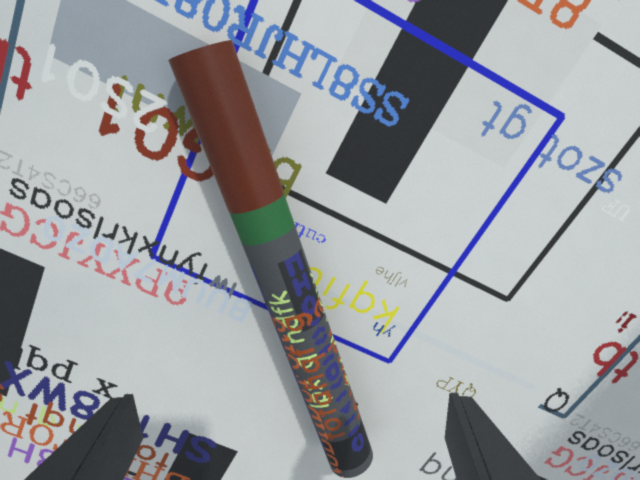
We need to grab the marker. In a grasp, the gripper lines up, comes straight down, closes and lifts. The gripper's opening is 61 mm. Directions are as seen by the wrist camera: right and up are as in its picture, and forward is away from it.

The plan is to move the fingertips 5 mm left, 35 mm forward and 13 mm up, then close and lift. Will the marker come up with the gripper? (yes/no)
no

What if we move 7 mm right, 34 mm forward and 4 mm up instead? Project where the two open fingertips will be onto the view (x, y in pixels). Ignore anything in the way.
(215, 353) and (437, 352)

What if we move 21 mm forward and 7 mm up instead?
(173, 353) and (421, 352)

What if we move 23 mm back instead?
(77, 475) and (490, 476)
